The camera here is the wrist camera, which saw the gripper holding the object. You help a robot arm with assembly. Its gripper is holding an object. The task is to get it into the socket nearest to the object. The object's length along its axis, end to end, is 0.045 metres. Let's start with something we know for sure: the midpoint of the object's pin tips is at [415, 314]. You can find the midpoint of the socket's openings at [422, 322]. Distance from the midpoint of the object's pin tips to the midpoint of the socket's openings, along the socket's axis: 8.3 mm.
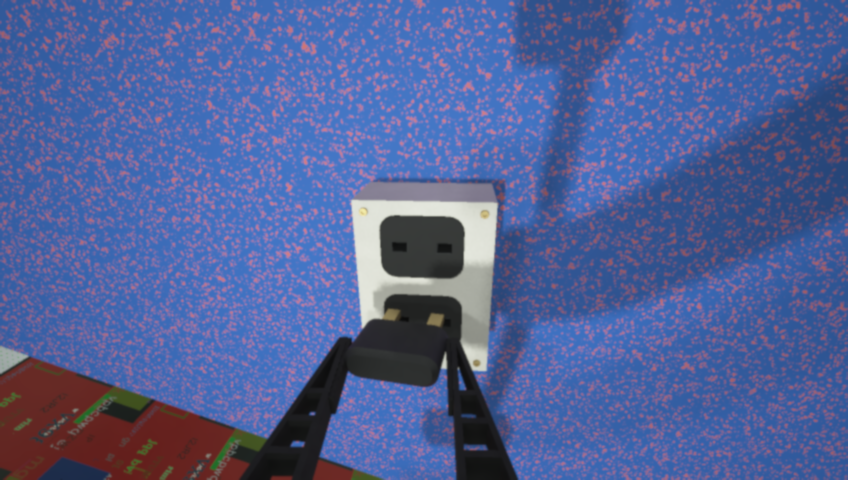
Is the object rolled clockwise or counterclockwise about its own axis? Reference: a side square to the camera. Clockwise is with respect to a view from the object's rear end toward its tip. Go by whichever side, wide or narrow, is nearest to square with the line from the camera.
counterclockwise
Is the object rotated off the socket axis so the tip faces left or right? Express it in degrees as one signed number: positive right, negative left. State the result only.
8
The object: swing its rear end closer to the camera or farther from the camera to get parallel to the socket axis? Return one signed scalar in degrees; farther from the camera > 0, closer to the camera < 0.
4
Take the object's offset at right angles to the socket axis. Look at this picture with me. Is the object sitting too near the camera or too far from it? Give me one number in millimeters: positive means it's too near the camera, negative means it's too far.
+9 mm
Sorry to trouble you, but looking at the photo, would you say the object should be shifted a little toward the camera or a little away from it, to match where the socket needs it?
away
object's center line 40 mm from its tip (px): [392, 362]
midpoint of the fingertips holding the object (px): [399, 345]
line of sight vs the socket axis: 35 deg
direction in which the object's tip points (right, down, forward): [0.21, -0.29, 0.93]
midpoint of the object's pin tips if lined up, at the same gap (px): [421, 331]
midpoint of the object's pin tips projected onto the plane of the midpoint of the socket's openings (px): [417, 305]
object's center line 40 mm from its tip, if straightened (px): [404, 370]
